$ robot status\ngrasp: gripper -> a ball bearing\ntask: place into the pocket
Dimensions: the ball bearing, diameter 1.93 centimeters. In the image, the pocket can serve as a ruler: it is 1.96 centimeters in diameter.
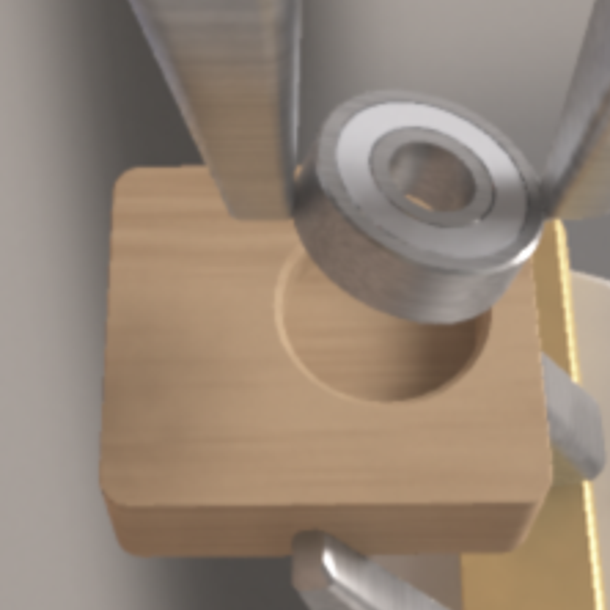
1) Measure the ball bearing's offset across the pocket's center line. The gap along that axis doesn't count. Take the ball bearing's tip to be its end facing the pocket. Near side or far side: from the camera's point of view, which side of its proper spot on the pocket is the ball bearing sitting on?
Near side
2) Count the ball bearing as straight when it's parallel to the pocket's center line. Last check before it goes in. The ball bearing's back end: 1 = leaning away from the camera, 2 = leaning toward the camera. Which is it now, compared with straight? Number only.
1
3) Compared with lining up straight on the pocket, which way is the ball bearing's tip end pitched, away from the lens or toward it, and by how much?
Toward the lens, 15.3°
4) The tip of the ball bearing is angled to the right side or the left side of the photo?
It is angled to the left side.
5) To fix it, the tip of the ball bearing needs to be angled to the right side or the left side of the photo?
It needs to be angled to the right side.
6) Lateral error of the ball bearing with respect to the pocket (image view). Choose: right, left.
Right
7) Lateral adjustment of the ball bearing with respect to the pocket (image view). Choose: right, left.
Left
